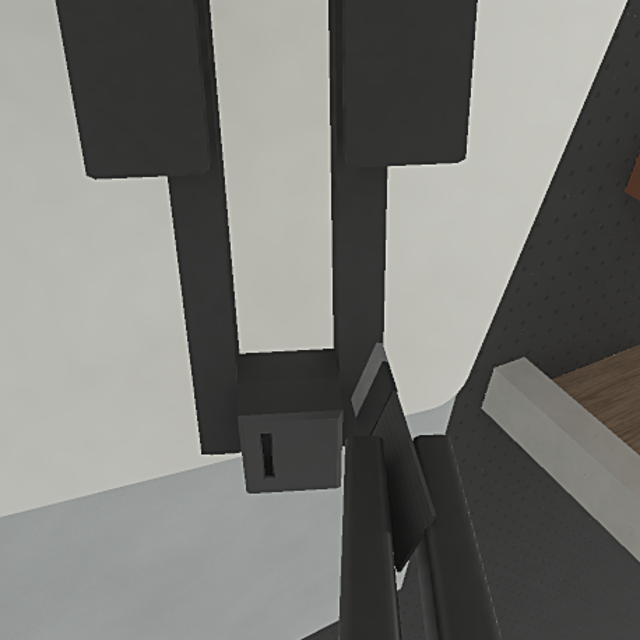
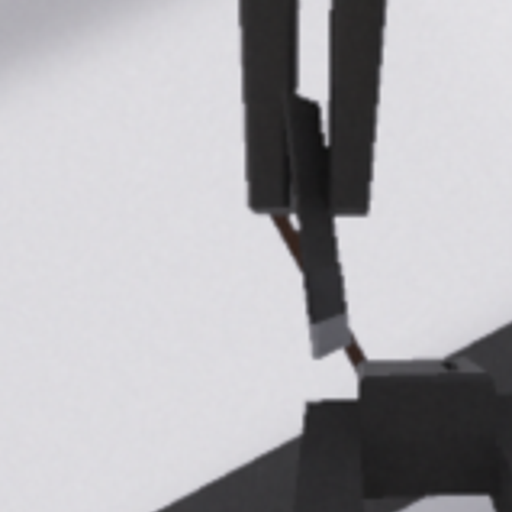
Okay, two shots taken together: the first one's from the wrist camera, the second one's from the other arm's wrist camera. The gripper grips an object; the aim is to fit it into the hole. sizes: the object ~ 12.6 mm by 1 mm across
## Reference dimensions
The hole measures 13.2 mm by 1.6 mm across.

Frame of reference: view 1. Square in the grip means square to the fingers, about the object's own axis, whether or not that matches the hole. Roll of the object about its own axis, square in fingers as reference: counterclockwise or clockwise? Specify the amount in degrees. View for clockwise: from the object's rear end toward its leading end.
Clockwise, 17°
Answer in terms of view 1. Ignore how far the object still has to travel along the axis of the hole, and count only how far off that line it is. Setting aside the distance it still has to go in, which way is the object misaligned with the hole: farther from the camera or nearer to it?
Nearer
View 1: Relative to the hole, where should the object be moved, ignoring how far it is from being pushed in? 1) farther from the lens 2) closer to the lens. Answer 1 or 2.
1
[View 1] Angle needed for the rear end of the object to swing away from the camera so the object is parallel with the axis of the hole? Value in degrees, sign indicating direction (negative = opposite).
+2
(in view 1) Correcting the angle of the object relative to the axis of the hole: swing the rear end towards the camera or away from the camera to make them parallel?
Away
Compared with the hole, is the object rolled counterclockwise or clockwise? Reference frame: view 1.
Clockwise
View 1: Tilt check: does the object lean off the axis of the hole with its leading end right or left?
Left
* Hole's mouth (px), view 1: (267, 456)
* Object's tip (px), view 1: (366, 371)
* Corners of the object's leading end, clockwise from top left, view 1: (376, 342), (382, 343), (356, 399), (351, 398)
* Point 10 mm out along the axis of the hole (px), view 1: (268, 504)
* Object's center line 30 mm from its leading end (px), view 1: (414, 540)
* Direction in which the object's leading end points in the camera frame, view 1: [-0.15, -0.64, 0.75]
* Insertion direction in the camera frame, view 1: [-0.07, -0.67, 0.74]
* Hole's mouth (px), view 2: (450, 365)
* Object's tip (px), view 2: (333, 351)
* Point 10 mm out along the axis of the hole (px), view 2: (446, 296)
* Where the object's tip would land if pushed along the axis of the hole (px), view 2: (334, 393)
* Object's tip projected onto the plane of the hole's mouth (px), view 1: (362, 349)
